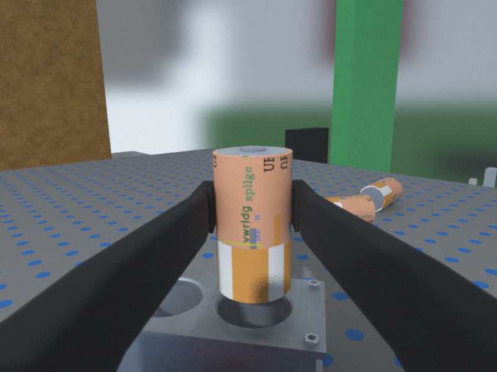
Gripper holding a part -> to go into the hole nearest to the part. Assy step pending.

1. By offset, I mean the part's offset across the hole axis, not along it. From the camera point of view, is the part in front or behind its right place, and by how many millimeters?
In front, 2.4 mm
